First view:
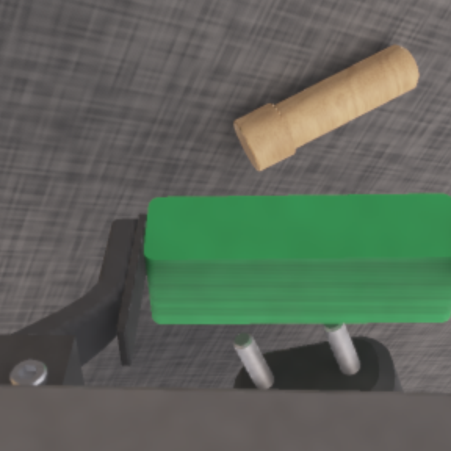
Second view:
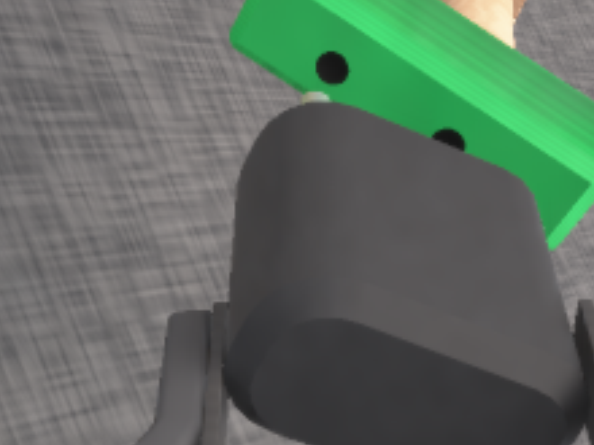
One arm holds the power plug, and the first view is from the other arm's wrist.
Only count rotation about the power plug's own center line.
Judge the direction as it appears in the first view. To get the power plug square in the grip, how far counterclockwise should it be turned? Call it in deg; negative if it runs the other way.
-26

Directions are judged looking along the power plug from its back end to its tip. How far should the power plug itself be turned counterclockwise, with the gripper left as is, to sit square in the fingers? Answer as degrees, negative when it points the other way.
+26
